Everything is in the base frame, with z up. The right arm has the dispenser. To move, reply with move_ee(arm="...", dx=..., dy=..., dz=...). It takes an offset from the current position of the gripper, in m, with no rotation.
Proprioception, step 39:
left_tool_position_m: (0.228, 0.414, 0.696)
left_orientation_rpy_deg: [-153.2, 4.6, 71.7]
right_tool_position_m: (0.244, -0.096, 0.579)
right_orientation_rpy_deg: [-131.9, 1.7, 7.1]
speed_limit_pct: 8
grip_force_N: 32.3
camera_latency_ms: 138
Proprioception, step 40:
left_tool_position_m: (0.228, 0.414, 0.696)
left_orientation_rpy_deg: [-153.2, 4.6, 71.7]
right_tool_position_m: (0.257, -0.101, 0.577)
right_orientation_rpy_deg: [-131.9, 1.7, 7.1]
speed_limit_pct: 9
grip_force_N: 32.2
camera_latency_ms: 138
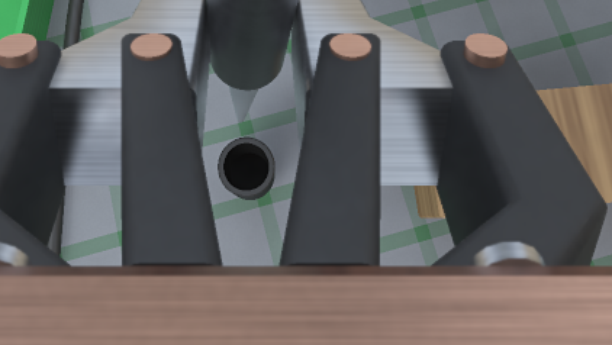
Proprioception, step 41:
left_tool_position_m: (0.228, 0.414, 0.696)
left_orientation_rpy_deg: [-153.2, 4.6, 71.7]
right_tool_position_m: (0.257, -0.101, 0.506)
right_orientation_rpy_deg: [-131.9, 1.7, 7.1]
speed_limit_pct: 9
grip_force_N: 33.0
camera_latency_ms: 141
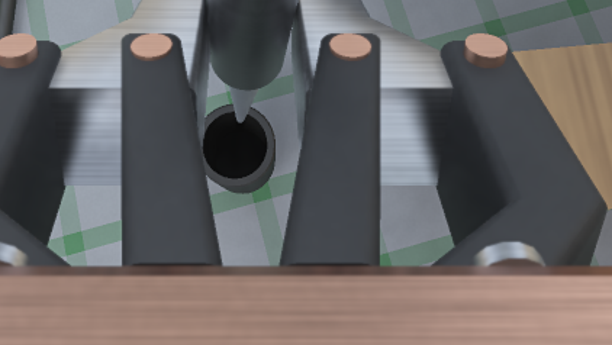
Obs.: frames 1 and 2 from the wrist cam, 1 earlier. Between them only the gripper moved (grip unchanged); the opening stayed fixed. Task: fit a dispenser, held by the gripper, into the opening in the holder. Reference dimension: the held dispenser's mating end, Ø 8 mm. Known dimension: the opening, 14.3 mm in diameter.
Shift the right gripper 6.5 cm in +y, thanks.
move_ee(arm="right", dx=0.000, dy=0.065, dz=0.000)

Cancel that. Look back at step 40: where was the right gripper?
(0.257, -0.101, 0.577)
